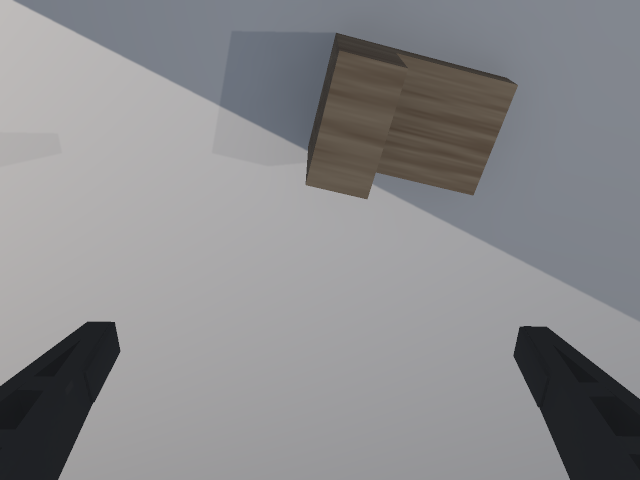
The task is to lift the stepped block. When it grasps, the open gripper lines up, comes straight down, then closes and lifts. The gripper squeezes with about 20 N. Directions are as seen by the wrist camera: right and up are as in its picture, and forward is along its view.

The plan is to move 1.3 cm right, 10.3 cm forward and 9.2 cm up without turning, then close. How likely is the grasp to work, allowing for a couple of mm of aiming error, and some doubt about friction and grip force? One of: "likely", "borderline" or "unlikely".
borderline

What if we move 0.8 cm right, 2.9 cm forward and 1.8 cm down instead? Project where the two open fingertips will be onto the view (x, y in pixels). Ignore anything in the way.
(194, 386) and (508, 389)
